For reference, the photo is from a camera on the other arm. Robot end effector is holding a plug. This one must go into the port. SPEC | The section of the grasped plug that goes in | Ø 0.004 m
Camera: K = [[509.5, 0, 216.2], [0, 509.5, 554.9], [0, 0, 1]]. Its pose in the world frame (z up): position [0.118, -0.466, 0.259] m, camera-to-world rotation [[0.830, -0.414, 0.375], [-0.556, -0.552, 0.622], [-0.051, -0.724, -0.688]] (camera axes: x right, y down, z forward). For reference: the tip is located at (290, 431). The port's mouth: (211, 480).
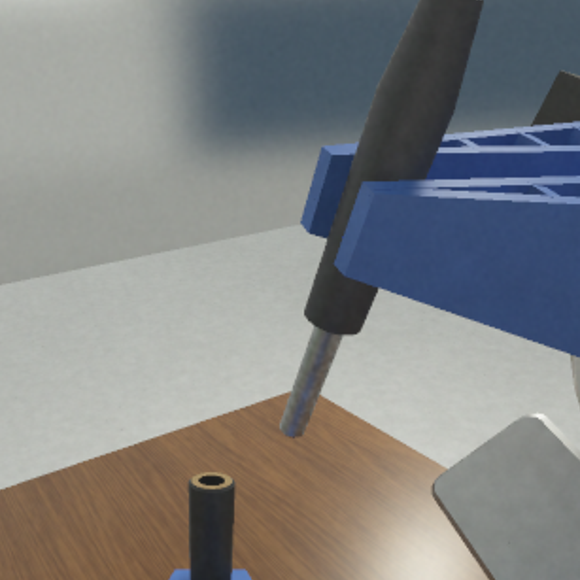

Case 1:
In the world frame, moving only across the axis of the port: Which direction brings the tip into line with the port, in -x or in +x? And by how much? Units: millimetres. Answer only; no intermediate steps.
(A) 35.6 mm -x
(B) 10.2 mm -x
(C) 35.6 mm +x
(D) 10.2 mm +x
B
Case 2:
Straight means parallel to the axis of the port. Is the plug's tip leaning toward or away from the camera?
It's leaning away from the camera.
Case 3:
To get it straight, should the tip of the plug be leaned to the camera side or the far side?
Lean it 19° to the camera side.
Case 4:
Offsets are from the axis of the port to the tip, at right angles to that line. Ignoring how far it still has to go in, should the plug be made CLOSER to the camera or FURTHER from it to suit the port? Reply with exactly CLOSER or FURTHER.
CLOSER
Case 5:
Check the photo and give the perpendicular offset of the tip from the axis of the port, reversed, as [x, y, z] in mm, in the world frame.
[-10.2, 6.5, 0.9]
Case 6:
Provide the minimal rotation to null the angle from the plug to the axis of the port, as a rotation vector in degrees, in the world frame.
[-21, 2, 3]
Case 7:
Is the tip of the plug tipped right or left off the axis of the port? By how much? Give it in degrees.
Left, 11°
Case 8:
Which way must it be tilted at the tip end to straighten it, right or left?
right
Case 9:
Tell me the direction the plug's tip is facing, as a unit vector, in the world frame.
[-0.12, 0.24, -0.96]
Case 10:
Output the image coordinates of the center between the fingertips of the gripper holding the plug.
(332, 210)
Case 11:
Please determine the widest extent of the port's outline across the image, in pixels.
27 px
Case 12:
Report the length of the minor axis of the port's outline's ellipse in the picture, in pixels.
11 px
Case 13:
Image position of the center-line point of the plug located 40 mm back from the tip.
(417, 93)
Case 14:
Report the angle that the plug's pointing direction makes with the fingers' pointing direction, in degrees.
90°
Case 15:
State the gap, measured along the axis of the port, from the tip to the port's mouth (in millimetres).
8.2 mm
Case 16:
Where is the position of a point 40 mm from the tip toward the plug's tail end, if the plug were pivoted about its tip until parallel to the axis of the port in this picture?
(323, 86)
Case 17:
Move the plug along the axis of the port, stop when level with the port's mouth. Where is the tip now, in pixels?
(286, 480)
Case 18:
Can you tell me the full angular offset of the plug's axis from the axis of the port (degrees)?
22°
